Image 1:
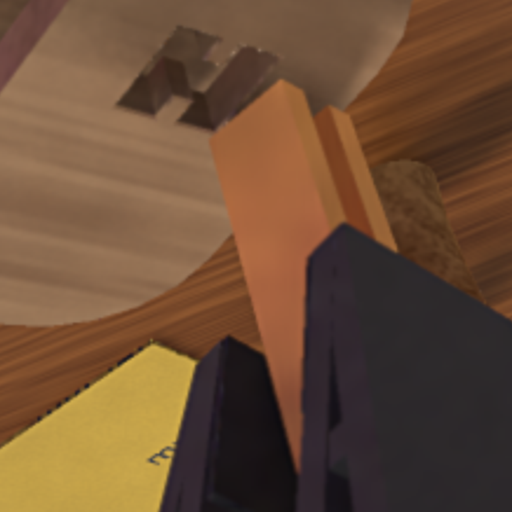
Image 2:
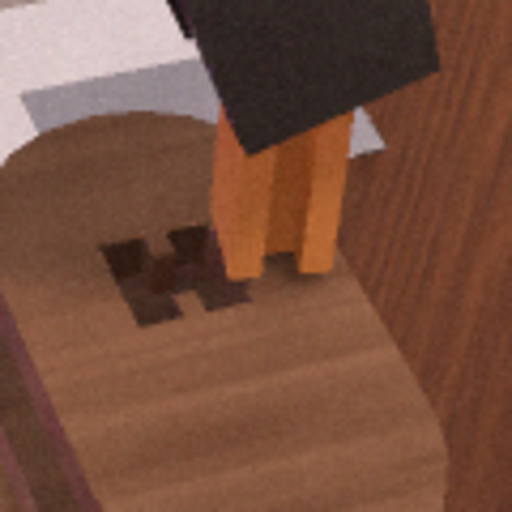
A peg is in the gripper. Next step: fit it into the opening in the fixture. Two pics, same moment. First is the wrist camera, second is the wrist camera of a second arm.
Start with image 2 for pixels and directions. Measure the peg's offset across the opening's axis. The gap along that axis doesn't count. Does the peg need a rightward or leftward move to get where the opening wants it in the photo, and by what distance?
Leftward, 8 mm

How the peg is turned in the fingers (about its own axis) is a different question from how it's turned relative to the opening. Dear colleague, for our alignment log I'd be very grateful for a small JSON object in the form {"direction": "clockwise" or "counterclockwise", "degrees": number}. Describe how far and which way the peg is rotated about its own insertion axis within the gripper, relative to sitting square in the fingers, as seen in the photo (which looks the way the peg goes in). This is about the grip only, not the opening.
{"direction": "clockwise", "degrees": 9}

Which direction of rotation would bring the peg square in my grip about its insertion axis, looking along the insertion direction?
Counterclockwise

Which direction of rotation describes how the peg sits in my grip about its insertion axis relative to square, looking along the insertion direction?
Clockwise

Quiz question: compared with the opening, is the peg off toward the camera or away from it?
Away from it

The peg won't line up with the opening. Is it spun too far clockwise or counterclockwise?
It's spun 11° too far clockwise.
